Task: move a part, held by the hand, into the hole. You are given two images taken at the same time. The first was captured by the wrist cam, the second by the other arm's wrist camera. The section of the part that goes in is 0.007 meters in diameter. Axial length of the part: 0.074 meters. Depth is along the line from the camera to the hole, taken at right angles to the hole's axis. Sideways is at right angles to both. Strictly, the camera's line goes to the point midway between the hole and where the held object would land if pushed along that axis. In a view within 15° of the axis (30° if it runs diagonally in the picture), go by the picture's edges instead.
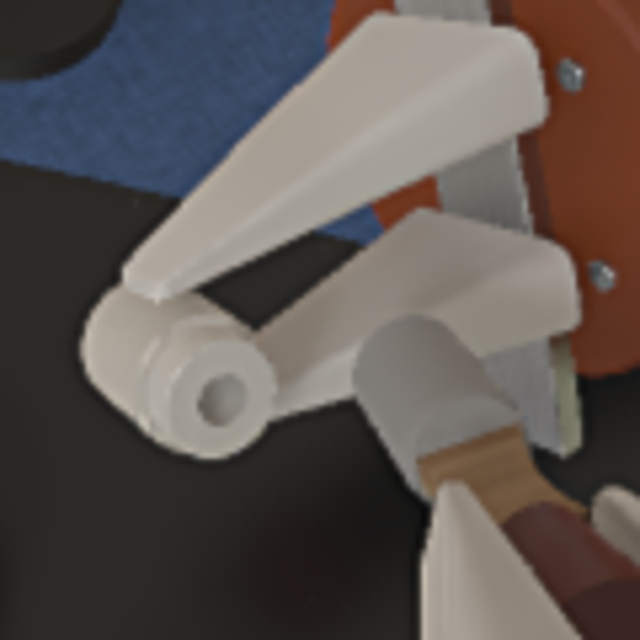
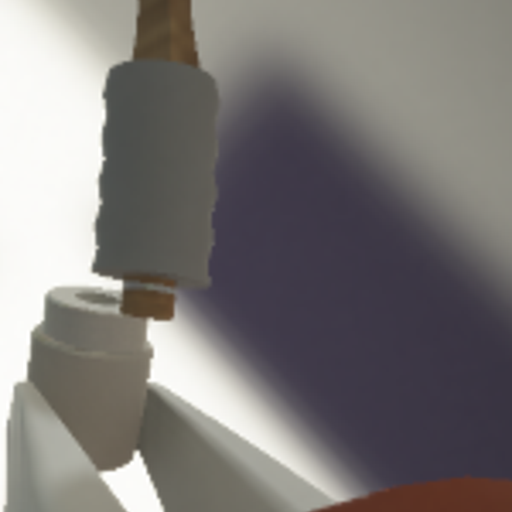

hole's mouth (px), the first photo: (223, 400)
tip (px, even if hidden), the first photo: (400, 359)
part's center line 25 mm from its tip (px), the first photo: (455, 433)
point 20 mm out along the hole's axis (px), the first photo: (298, 460)
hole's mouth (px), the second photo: (98, 298)
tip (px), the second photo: (146, 317)
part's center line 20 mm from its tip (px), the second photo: (158, 163)
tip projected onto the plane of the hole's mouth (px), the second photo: (141, 350)
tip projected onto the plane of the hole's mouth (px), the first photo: (382, 348)
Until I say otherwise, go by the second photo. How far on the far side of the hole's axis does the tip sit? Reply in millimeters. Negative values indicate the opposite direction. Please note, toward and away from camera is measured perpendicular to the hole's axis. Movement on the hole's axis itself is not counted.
-23.8
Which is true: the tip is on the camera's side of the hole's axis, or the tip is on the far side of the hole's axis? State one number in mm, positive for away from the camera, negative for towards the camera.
-23.8
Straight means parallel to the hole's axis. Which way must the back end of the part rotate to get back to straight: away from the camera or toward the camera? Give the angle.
Toward the camera, 18.4°
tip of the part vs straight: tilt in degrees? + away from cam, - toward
-18.4°
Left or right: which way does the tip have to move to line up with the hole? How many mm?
7.1 mm left
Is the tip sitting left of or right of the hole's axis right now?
right
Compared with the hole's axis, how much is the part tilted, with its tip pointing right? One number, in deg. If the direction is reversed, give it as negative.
1.8
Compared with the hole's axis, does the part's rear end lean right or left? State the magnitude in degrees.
1.8° left
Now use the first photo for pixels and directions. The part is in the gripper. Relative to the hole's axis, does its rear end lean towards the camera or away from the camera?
towards
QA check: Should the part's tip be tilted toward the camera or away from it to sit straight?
The tip should be tilted 15.3° toward the camera.
